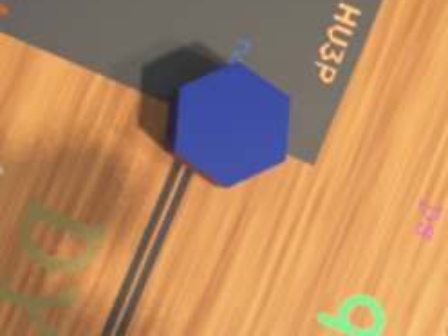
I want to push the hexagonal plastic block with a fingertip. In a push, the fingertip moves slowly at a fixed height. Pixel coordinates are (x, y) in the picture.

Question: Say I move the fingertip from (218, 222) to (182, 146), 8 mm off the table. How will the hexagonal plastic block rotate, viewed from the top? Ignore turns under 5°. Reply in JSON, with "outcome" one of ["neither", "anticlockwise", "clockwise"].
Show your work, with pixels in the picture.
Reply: In the picture, it goes mostly up.
The center of mass is at (225, 125).
The push's line passes left of the center of mass.
Pushing up, left of the center of mass, turns it clockwise.
Answer: {"outcome": "clockwise"}
